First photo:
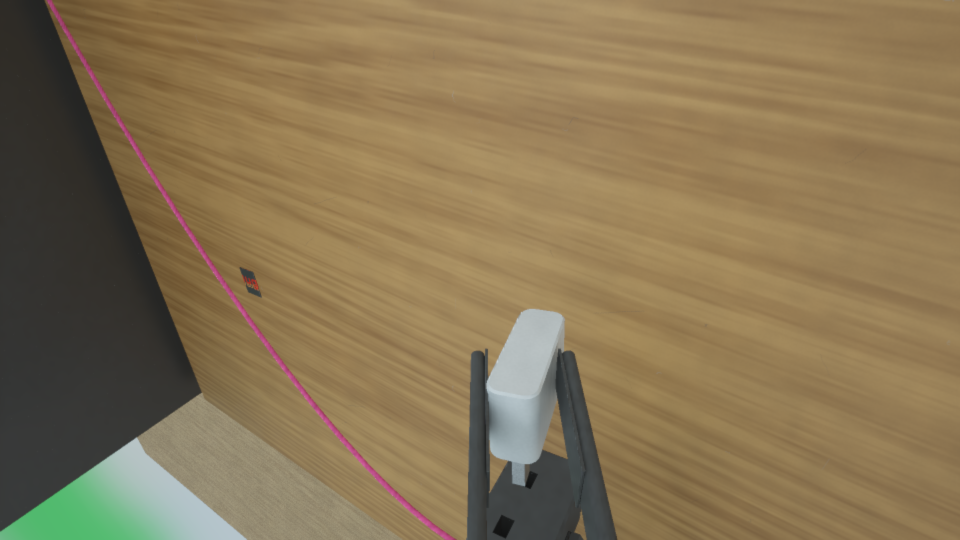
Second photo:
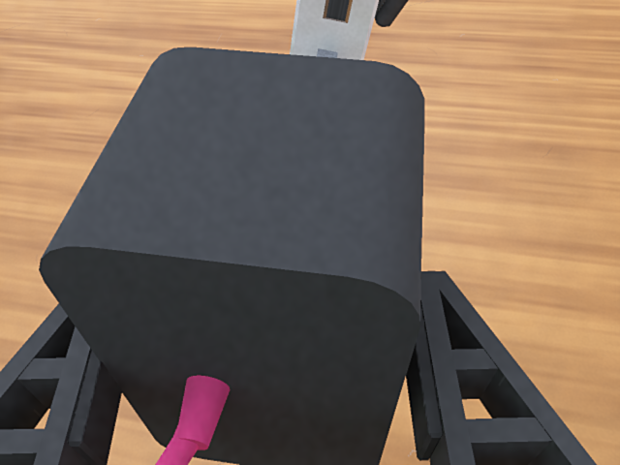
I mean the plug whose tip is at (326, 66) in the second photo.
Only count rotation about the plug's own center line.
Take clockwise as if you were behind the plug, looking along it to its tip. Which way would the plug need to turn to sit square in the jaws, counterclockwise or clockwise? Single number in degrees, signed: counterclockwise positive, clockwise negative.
19
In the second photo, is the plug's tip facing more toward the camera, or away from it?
toward
